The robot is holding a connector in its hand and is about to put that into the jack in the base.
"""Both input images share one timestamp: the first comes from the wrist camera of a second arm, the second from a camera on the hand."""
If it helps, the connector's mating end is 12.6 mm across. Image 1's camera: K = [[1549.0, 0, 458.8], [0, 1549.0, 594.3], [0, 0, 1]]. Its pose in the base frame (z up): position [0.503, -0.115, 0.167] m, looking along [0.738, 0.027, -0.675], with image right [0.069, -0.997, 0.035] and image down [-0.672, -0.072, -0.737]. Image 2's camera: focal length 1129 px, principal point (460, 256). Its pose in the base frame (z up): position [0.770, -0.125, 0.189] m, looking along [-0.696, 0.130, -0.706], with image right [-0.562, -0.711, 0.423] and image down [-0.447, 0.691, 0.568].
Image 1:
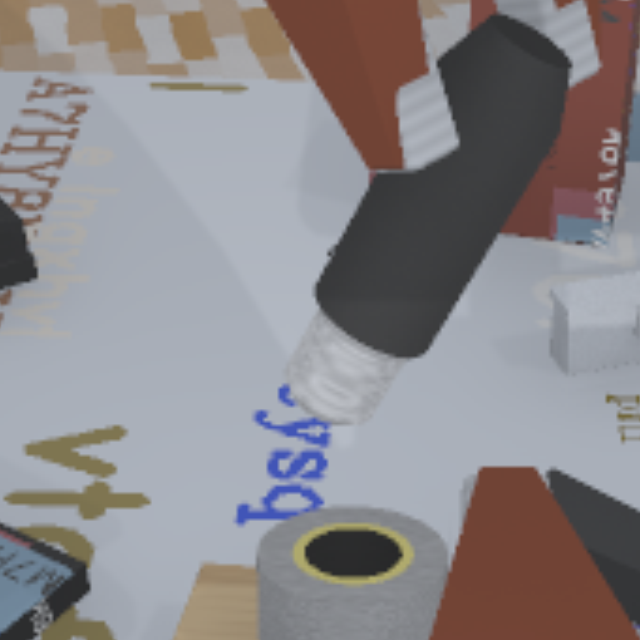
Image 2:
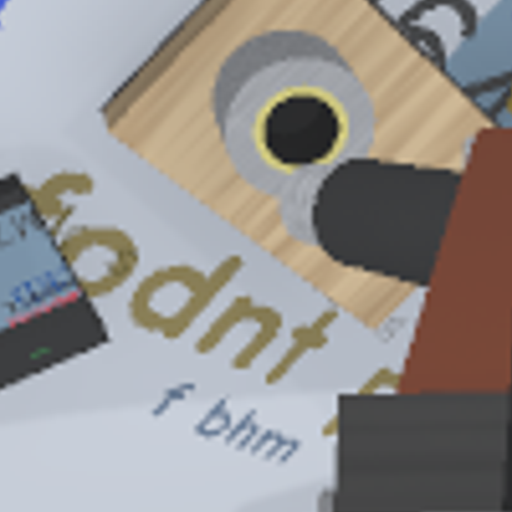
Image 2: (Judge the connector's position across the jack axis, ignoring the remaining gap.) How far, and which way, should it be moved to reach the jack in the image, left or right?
4 mm right
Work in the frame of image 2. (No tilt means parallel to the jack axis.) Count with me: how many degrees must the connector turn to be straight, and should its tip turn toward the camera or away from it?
7.7 degrees, toward the camera.
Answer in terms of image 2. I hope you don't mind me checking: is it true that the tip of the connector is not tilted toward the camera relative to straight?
Yes
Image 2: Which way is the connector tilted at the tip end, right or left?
Left
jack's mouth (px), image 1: (353, 552)
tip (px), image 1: (322, 403)
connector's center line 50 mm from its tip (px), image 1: (519, 61)
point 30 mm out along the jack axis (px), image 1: (355, 346)
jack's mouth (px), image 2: (301, 130)
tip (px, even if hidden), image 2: (308, 202)
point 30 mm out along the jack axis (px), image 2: (342, 209)
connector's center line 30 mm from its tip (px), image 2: (426, 226)
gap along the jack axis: 22 mm
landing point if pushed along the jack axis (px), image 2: (282, 146)
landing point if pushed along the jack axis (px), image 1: (322, 548)
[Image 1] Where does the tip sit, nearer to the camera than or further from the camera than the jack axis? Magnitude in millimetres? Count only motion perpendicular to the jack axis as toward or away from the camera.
further, 1 mm
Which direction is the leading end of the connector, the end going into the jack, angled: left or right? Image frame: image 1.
left
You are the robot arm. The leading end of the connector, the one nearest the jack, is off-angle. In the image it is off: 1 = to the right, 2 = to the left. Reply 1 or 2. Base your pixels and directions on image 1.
2
